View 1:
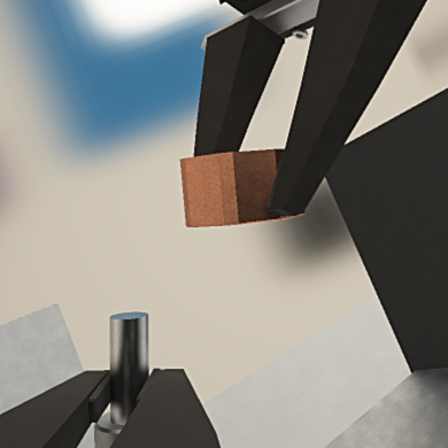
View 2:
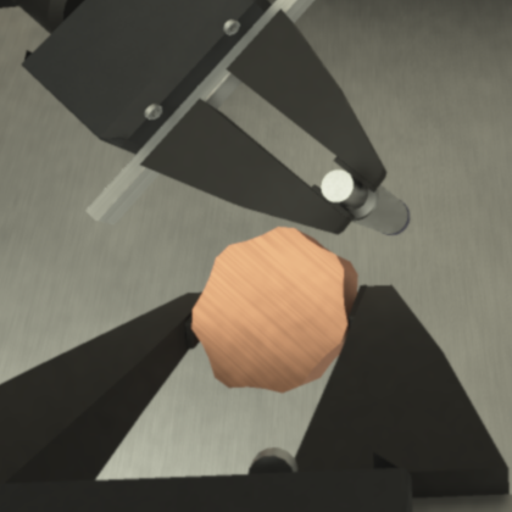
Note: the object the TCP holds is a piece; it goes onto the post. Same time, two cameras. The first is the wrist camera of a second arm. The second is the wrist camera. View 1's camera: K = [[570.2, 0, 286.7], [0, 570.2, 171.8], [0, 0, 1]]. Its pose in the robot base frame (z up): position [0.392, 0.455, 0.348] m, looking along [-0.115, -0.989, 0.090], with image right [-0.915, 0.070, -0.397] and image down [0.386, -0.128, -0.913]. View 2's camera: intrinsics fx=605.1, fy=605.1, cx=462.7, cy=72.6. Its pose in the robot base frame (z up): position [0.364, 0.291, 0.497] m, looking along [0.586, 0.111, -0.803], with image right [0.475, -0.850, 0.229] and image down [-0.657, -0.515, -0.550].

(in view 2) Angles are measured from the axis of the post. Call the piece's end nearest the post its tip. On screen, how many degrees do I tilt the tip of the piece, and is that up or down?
4.3°, up

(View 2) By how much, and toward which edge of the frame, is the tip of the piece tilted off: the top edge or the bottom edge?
4.3° toward the bottom edge

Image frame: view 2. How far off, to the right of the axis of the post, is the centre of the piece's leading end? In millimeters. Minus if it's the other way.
-3.0

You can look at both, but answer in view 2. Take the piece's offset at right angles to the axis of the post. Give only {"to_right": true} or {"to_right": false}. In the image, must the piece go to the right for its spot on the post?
{"to_right": true}

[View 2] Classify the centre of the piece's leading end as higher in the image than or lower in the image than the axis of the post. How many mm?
29.1 mm lower

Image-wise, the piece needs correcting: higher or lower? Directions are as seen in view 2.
Higher
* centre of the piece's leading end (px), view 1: (245, 220)
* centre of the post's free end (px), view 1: (129, 315)
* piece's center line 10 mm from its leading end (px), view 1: (241, 180)
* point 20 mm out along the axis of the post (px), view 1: (128, 226)
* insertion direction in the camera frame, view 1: [0.02, 1.00, -0.05]
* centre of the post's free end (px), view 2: (337, 185)
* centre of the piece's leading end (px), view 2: (294, 308)
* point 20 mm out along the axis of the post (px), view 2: (318, 174)
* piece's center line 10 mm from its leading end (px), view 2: (281, 307)
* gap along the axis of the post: 20.2 mm
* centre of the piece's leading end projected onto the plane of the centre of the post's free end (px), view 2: (318, 303)
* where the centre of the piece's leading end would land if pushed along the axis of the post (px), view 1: (246, 301)
